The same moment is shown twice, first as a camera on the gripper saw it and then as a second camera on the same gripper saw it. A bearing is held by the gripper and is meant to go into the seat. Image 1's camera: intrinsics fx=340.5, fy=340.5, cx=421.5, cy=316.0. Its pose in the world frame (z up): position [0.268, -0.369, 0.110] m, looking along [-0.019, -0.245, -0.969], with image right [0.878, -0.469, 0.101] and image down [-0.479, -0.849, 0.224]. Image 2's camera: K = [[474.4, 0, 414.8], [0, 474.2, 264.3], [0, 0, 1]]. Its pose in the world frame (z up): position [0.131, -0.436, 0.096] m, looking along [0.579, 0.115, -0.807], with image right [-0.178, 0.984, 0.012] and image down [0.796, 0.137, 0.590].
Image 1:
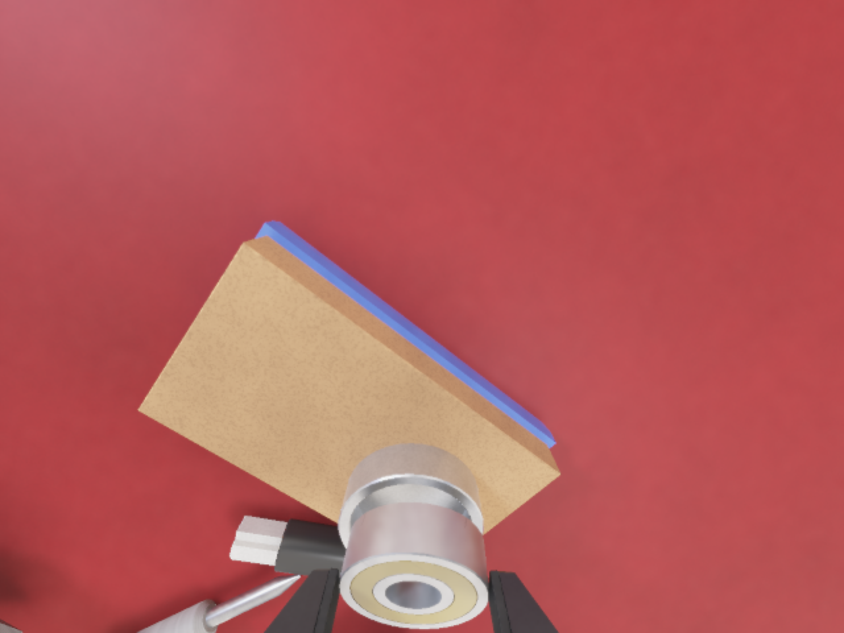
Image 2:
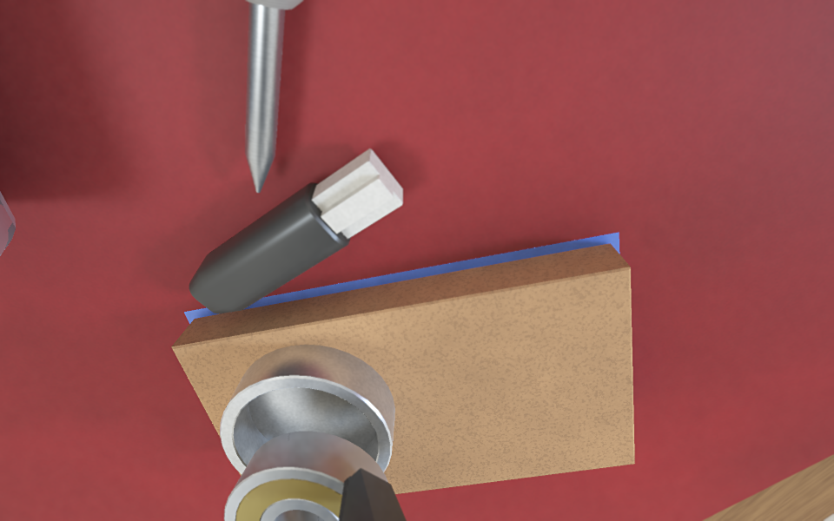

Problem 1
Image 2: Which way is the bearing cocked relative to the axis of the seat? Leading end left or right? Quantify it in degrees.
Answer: right, 6°
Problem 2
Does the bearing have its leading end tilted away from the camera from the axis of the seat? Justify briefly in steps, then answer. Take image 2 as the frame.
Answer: If it were straight, the bearing would be seen about 53° from end-on
It's seen about 48° from end-on
Its rear end leans 53 - 48 = 5° towards the camera, so its leading end points away from the camera
Final answer: yes
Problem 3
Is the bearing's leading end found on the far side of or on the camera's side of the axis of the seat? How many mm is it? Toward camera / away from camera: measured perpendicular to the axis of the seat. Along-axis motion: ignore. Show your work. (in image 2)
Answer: Image 2: leading end at [318, 492], seat at [305, 445]
Image 1: leading end at [416, 543], seat at [410, 531]
Let g be the gap along the axis, d the offset away from image 2's camera, and s the offset to the right in image 2
s ≈ 5.5 mm
In image 2 it looks 9.0 mm out along the axis: 0.75 g + 0.66 d - 0.02 s = 9.0
In image 1 it looks 2.6 mm out along the axis: 0.8 g - 0.25 d - 0.55 s = 2.6
Solving: g = 8.4 mm, d = 4.3 mm
Final answer: far side, 4.3 mm
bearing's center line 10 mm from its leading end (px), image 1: [413, 590]
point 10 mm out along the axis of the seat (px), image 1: [409, 568]
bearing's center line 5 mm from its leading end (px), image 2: [311, 510]
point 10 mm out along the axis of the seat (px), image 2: [295, 480]
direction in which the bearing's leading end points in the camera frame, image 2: [0.10, -0.34, 0.94]
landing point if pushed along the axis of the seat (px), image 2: [325, 462]
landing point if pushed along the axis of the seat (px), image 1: [417, 514]
